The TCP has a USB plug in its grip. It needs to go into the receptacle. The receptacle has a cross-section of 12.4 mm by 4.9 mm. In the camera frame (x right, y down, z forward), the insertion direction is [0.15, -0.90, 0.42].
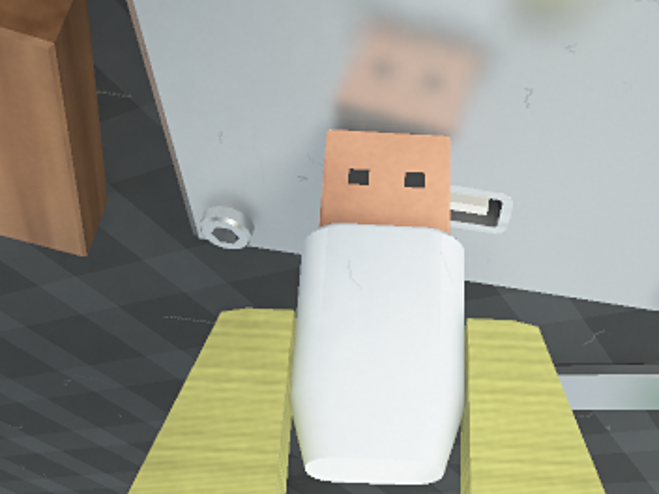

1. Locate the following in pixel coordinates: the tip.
[388, 146]
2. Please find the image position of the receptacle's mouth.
[443, 205]
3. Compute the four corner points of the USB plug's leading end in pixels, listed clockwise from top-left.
[326, 127], [450, 134], [446, 165], [328, 158]
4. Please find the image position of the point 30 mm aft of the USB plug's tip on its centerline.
[376, 425]
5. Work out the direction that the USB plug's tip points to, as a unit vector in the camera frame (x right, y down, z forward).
[0.02, -0.91, 0.41]
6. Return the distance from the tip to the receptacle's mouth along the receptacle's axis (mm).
0.9 mm
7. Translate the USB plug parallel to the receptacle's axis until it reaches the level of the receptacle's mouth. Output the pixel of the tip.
[389, 139]
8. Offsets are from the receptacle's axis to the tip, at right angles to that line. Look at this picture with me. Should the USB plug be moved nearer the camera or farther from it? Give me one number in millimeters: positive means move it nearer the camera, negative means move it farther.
-8.5 mm
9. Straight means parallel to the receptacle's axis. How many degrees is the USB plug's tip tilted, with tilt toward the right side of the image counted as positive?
-7.3°
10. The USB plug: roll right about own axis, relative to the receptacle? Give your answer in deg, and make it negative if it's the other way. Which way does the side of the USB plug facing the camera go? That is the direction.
0.0
